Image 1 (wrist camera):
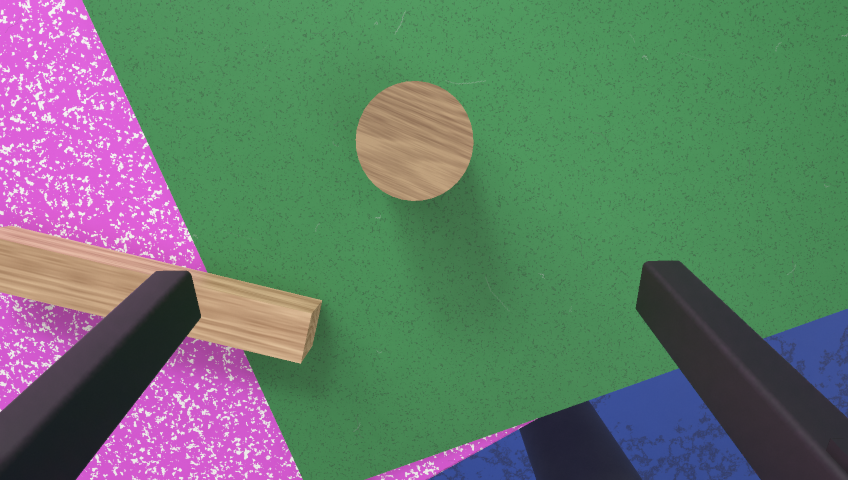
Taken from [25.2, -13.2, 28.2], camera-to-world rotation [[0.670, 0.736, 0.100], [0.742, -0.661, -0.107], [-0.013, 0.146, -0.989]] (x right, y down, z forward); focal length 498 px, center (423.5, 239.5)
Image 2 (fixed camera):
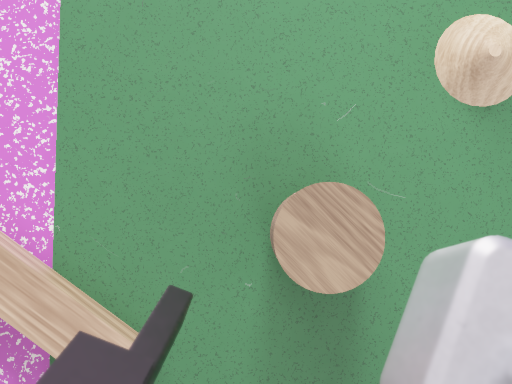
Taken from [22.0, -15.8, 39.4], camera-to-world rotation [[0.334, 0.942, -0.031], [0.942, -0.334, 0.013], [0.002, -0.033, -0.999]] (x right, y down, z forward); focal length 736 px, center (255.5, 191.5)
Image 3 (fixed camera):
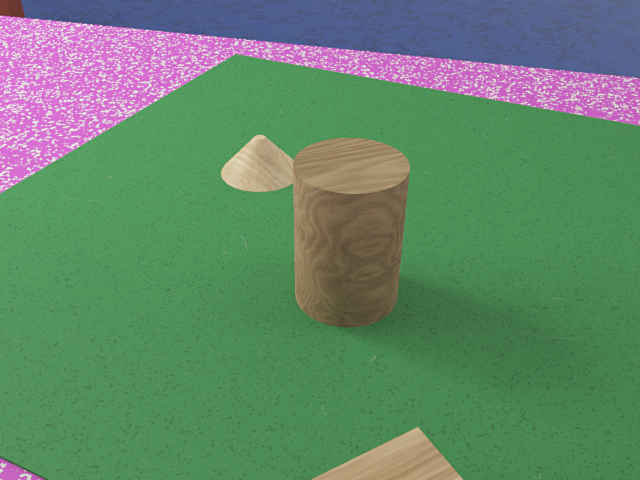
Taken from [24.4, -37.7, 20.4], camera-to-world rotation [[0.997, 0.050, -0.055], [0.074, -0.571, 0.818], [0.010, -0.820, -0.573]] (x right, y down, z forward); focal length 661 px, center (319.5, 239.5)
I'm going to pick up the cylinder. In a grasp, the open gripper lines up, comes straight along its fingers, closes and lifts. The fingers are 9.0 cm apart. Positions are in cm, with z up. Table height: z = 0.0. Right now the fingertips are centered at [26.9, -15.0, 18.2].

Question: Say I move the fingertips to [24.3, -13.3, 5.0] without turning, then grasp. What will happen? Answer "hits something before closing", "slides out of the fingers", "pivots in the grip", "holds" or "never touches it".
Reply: holds

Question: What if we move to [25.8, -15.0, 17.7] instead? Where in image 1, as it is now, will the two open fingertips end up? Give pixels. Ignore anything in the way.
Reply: [172, 250] and [595, 241]

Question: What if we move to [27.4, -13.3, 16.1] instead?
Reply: [300, 240] and [670, 232]
